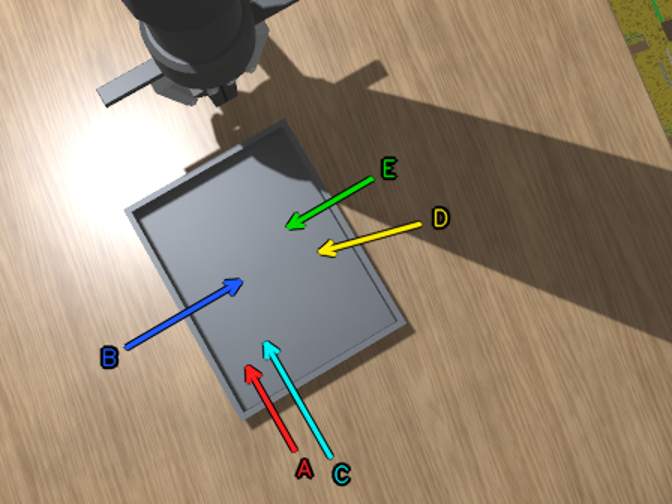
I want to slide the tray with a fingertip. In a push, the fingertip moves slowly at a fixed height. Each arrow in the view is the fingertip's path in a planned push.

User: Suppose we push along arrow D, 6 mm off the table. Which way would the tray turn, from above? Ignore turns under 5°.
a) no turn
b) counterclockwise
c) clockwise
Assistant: a

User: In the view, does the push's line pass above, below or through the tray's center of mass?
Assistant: Through it

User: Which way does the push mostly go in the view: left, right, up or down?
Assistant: left

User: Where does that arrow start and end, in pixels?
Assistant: From [419, 224] to [321, 251]
